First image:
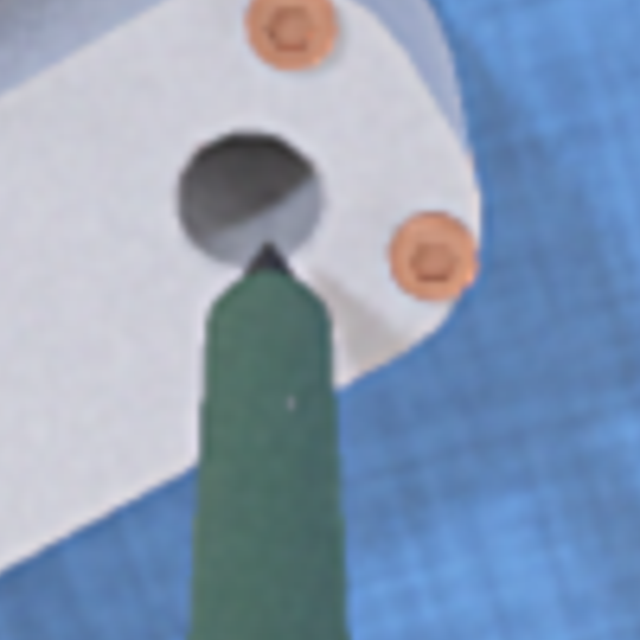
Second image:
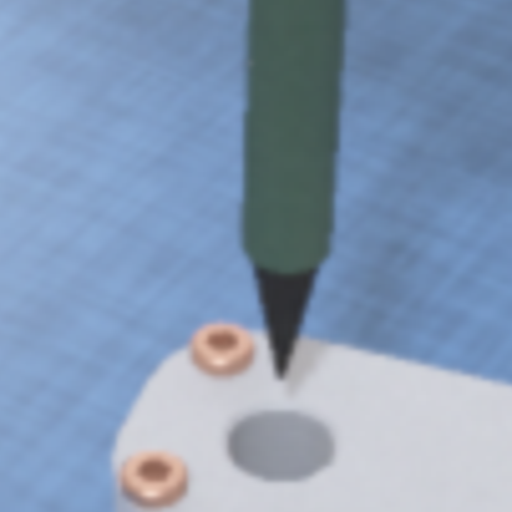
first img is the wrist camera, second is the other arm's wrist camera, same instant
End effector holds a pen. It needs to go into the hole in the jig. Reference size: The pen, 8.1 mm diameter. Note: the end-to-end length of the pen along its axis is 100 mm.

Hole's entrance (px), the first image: (248, 203)
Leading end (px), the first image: (268, 246)
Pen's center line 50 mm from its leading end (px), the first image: (268, 588)
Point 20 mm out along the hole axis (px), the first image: (245, 308)
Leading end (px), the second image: (280, 378)
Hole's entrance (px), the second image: (281, 440)
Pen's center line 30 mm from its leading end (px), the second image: (293, 102)
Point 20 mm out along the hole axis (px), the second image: (288, 271)
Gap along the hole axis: 6.3 mm
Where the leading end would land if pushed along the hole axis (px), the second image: (278, 429)
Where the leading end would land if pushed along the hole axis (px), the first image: (269, 215)

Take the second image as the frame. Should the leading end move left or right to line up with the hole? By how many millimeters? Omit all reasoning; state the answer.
Right, 0.3 mm

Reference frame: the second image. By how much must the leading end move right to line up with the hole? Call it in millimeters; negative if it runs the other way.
+0.3

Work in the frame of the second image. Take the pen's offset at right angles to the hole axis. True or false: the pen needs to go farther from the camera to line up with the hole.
False

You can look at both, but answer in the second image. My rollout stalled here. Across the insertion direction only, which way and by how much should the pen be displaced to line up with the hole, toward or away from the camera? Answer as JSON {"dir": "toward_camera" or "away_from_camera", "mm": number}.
{"dir": "toward_camera", "mm": 1.6}
